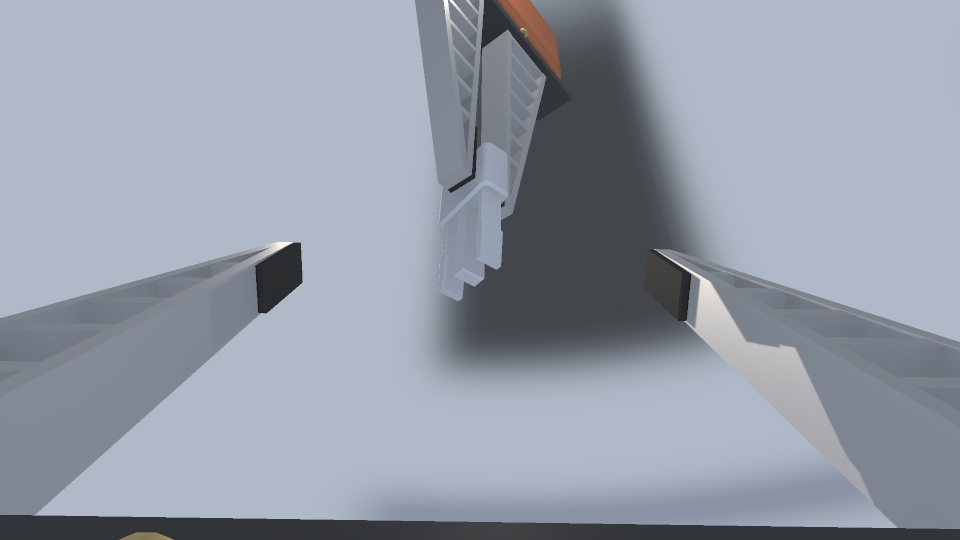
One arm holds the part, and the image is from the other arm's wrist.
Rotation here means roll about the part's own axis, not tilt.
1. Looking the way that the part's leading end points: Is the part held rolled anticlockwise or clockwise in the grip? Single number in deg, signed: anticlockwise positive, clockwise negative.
-14
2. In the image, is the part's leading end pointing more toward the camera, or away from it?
Toward
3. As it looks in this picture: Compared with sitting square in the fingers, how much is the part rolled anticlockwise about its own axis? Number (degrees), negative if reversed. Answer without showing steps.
14
